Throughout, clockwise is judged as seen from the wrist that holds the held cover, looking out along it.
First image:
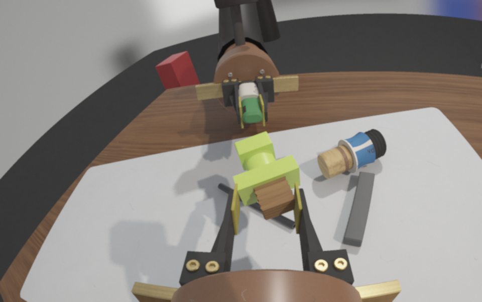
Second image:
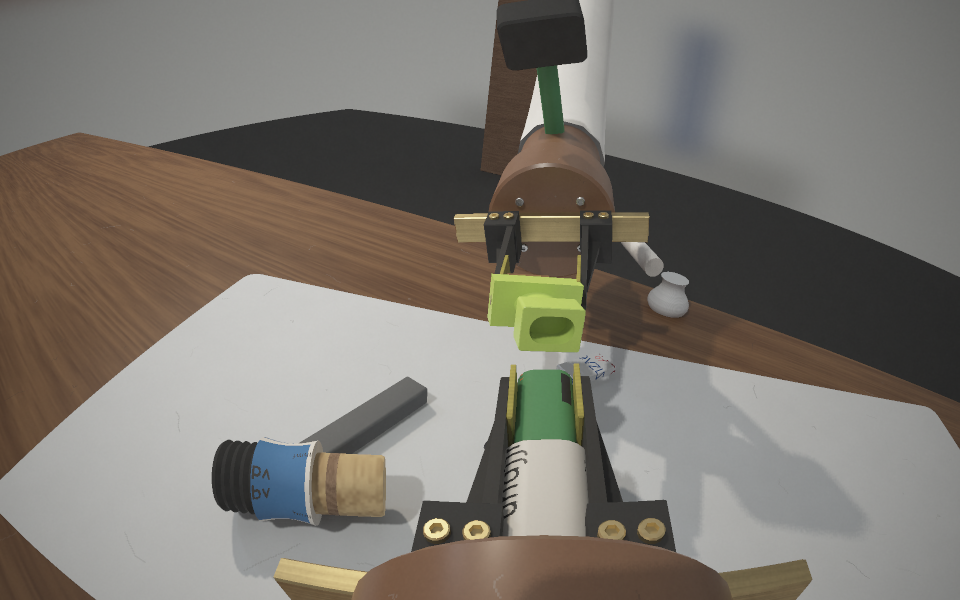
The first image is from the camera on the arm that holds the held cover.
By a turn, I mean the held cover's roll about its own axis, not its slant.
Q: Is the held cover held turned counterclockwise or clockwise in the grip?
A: counterclockwise
